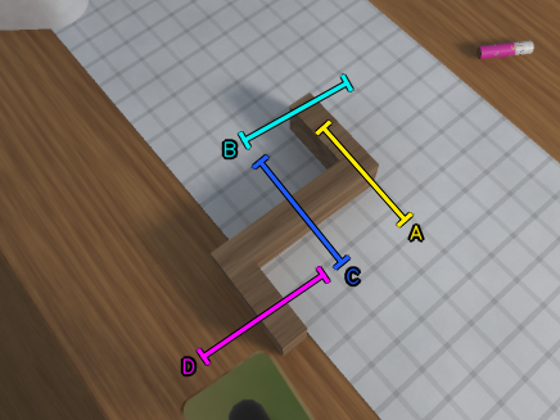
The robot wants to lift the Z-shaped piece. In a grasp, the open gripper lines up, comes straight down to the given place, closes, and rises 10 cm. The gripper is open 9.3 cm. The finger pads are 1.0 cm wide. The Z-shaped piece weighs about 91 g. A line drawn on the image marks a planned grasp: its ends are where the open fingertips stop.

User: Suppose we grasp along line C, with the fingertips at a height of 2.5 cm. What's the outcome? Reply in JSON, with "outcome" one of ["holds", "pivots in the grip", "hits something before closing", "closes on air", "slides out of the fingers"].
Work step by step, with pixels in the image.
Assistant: Open fingertips: (260, 161) and (341, 262)
Way in: clear.
The fingers overlap it by 0.7 cm from their tips.
Width at the pads: 1.9 cm
Once gripped, the pads press on it head-on.
Weight: about 91 g
Center of mass: (297, 216), 0.2 cm horizontally from the middle of where it's gripped
The pads can hold that.
Answer: {"outcome": "holds"}
